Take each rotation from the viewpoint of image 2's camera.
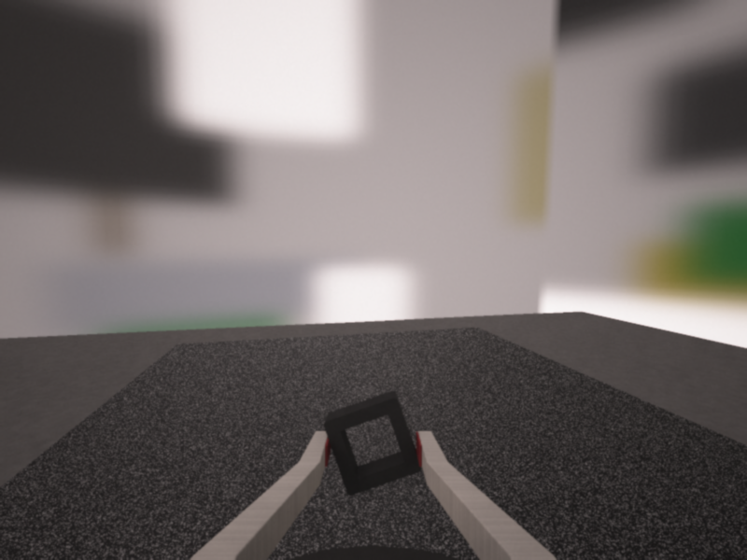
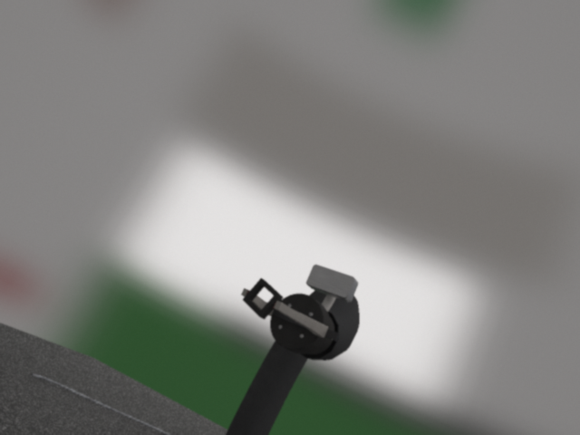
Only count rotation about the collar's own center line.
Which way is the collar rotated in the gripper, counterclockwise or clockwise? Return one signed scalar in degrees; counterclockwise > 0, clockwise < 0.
-19

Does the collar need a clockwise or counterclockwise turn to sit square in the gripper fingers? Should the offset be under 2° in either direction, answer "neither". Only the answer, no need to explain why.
counterclockwise

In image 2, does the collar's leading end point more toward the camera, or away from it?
toward
